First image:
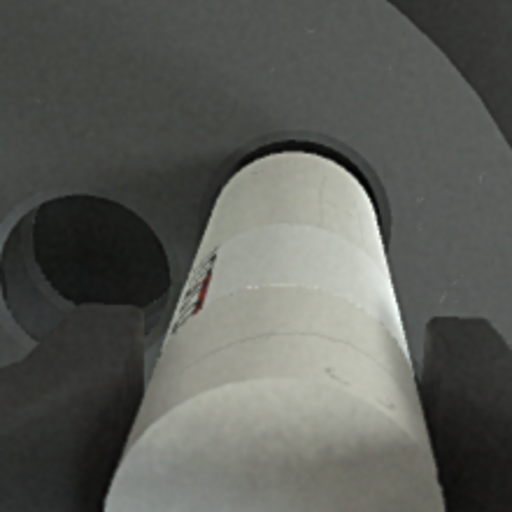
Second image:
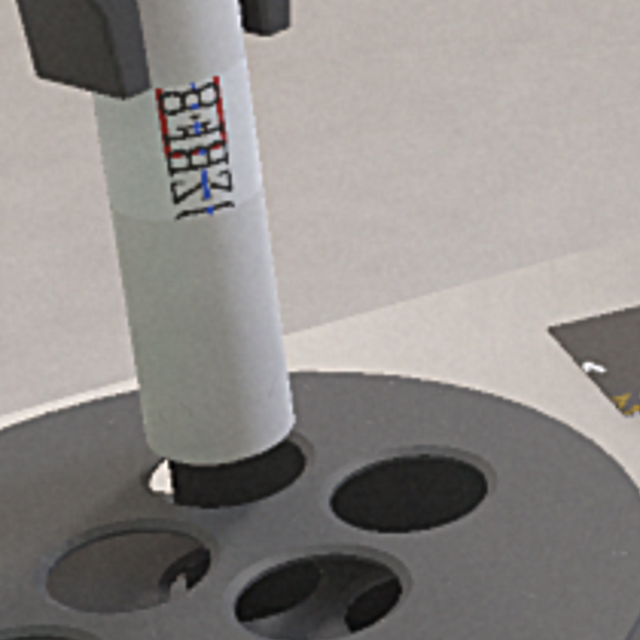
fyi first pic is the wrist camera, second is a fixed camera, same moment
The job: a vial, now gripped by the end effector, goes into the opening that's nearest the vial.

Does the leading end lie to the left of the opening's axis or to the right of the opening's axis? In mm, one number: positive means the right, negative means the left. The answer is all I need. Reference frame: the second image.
-0.4
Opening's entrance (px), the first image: (295, 225)
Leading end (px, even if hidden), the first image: (294, 233)
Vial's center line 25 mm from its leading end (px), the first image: (291, 274)
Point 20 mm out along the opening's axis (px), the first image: (294, 255)
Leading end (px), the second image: (220, 432)
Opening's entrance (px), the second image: (227, 464)
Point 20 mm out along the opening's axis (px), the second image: (214, 372)
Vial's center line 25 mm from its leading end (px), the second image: (203, 315)
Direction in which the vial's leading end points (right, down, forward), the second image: [0.06, 0.90, 0.42]
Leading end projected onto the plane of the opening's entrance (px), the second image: (225, 464)
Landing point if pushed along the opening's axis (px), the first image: (294, 223)
